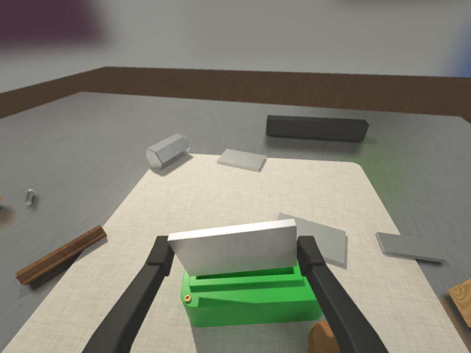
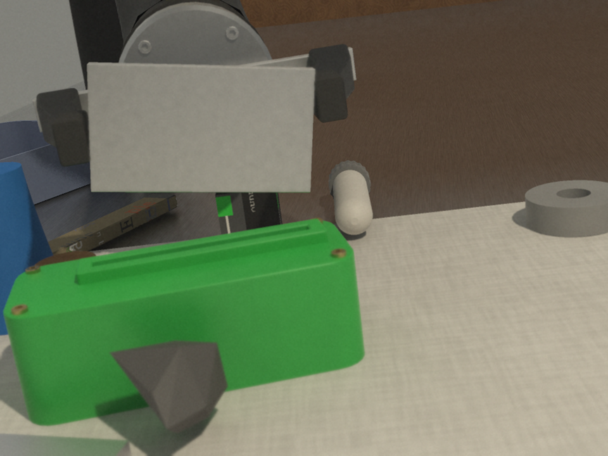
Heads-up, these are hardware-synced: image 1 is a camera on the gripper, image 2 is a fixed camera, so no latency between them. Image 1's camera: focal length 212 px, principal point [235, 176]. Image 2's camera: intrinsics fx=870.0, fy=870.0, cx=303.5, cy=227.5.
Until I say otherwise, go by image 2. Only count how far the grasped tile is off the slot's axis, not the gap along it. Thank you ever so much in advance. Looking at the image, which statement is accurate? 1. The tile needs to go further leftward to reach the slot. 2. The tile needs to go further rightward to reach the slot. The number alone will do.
1

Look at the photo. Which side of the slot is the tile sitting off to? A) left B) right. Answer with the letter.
B
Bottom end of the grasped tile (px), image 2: [202, 190]
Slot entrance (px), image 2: [202, 244]
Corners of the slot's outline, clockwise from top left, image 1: [196, 271], [293, 266], [295, 273], [196, 279]

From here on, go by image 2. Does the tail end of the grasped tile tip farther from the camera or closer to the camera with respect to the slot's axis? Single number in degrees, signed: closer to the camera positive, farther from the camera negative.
-0.4
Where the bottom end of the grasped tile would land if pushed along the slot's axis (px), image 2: [210, 238]
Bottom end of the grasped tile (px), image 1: [241, 268]
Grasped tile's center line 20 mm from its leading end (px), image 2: [202, 129]

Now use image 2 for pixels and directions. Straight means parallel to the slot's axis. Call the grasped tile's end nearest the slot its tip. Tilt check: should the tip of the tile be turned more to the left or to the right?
right
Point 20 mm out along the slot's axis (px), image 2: [192, 185]
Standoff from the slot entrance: 16.3 mm
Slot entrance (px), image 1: [245, 272]

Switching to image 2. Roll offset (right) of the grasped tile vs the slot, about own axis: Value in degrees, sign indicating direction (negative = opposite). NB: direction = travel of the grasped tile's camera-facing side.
-2.6
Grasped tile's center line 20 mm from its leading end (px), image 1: [236, 250]
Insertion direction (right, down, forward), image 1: [0.02, 0.80, 0.60]

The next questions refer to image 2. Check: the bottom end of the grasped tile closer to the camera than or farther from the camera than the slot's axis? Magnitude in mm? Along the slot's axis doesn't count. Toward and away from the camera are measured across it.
5.7 mm farther

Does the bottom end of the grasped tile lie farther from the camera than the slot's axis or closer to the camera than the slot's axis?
Farther
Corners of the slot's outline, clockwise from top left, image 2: [92, 260], [307, 224], [310, 228], [91, 266]
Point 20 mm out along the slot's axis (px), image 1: [245, 256]
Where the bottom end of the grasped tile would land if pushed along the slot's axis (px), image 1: [241, 280]

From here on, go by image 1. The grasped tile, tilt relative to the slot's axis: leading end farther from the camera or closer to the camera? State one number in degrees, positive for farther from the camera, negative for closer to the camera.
0.9

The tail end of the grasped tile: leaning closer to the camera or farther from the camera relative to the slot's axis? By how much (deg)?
0.9° closer
